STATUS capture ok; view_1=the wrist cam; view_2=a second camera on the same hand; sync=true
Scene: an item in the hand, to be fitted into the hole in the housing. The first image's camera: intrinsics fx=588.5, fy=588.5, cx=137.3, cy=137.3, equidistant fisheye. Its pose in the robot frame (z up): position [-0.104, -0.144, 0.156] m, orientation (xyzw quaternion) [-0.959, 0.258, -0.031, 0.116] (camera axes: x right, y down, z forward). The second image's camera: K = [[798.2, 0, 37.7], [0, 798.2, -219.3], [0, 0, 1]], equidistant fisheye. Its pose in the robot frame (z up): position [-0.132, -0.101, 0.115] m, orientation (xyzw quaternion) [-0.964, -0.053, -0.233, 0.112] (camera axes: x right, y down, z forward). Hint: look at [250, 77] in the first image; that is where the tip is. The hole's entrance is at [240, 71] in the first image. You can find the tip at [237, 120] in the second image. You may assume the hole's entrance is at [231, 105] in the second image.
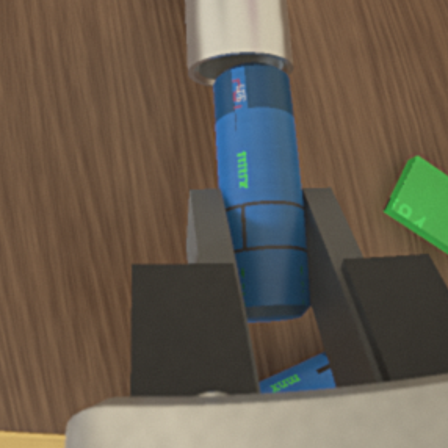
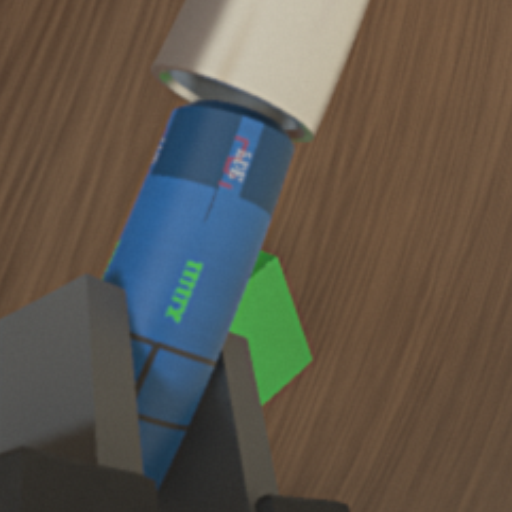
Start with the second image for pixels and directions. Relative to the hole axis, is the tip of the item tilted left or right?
left
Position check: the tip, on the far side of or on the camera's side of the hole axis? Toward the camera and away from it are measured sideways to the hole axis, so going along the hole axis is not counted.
far side
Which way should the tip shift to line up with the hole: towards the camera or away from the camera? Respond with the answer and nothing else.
towards
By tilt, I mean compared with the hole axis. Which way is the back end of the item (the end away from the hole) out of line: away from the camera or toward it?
Toward it
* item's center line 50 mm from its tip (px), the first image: [267, 313]
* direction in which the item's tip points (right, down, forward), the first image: [0.00, -0.92, 0.39]
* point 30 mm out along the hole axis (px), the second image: [120, 316]
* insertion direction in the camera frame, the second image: [0.48, -0.76, 0.43]
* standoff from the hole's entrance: 1.2 mm
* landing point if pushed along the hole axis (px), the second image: [240, 112]
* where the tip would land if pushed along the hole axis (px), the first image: [250, 72]
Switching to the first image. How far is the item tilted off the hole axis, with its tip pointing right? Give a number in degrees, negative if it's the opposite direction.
-1
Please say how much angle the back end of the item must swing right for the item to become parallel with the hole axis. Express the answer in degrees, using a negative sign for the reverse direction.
-1
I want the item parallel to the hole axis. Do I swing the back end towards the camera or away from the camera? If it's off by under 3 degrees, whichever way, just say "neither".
away
